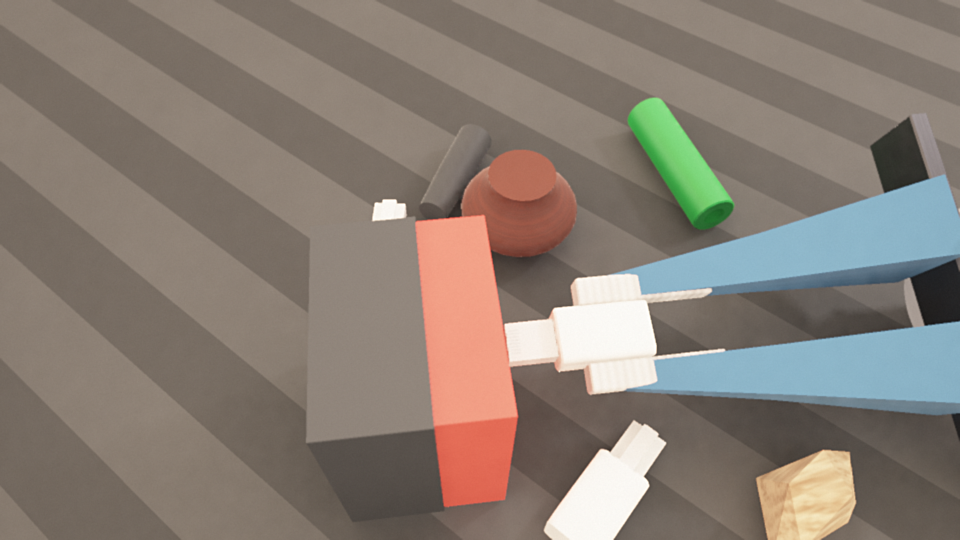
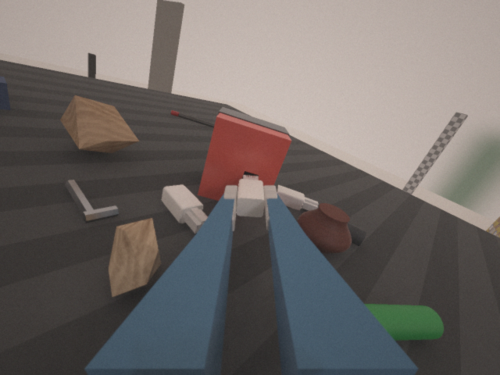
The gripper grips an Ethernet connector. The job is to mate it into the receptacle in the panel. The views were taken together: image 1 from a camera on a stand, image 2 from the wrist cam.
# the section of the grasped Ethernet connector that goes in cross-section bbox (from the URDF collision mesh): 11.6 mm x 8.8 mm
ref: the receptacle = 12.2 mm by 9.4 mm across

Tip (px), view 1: (505, 345)
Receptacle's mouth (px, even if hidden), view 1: (490, 347)
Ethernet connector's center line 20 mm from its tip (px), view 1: (570, 338)
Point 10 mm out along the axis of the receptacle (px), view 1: (523, 343)
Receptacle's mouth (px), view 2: (250, 176)
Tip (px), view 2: (250, 179)
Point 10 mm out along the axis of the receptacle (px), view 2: (250, 182)
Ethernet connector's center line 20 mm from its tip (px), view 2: (250, 190)
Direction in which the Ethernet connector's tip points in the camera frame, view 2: [0.00, -0.44, 0.90]
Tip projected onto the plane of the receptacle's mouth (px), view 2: (250, 176)
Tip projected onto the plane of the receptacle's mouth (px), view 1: (490, 347)
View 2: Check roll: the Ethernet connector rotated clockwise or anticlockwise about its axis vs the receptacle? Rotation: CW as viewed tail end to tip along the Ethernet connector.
Anticlockwise
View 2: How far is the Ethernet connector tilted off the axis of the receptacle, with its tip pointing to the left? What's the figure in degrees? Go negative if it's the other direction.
0.0
